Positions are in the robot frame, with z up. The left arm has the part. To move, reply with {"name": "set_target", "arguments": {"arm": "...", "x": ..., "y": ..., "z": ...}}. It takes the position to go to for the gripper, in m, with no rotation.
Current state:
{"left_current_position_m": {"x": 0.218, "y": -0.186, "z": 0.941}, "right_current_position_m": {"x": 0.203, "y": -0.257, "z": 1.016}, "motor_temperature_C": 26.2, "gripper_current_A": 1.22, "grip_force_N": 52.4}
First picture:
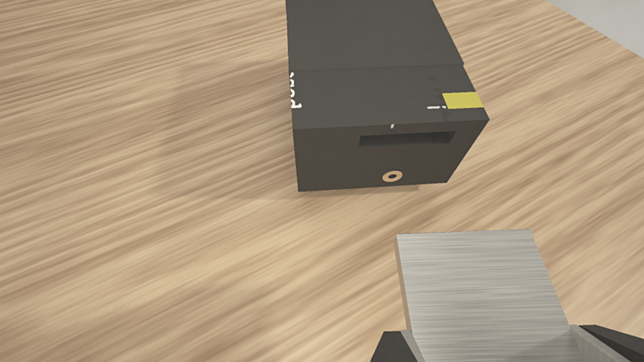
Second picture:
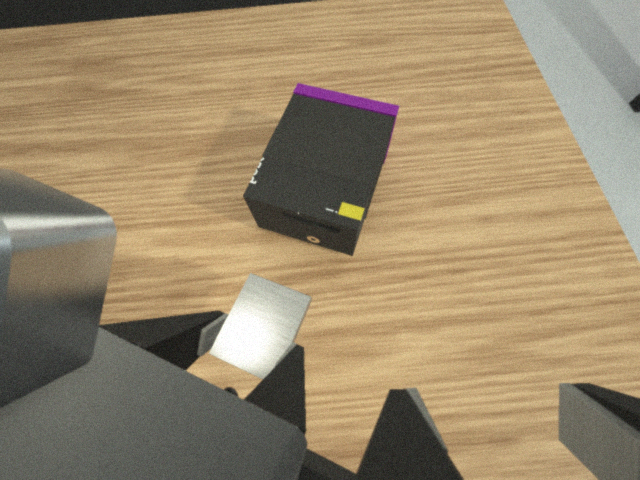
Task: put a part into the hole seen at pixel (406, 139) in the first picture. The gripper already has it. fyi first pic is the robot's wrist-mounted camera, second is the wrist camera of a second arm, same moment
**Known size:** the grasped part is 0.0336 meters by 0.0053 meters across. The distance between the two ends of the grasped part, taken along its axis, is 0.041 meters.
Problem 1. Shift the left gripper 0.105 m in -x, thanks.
{"name": "set_target", "arguments": {"arm": "left", "x": 0.113, "y": -0.186, "z": 0.941}}

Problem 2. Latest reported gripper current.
1.22 A
